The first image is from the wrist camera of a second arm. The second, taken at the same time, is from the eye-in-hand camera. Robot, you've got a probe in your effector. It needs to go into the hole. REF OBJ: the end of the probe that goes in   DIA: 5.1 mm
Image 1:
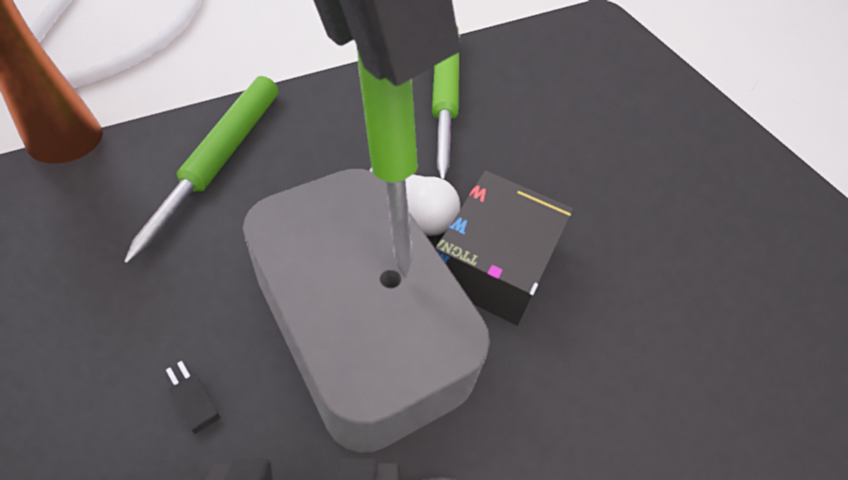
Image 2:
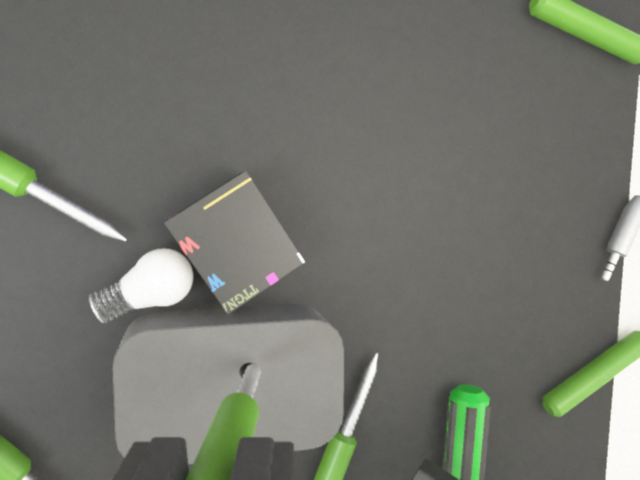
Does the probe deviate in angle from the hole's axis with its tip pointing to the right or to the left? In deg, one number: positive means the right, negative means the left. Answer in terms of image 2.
14
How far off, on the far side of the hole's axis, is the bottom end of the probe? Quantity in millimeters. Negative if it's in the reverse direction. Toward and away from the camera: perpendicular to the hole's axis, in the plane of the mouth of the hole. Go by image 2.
-2.5
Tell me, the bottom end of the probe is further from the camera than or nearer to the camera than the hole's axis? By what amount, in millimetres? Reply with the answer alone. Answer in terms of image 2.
2.5 mm nearer
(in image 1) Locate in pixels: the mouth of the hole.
[390, 279]
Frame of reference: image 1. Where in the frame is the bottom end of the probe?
[405, 277]
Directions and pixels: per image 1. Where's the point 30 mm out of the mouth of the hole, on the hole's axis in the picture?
[394, 215]
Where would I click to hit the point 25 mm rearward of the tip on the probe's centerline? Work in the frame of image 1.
[398, 210]
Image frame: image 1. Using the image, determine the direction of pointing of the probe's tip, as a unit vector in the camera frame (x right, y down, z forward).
[0.05, 0.74, 0.67]
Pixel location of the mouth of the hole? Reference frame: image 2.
[248, 371]
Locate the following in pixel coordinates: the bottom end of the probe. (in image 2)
[256, 363]
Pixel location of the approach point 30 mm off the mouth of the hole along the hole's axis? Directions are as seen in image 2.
[259, 406]
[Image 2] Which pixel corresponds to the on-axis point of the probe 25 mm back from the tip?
[245, 392]
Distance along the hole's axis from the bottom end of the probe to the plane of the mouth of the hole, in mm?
2.2 mm
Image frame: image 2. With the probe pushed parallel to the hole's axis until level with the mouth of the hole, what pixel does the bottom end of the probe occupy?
[255, 361]
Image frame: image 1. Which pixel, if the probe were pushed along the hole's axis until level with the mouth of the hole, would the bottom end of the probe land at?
[404, 281]
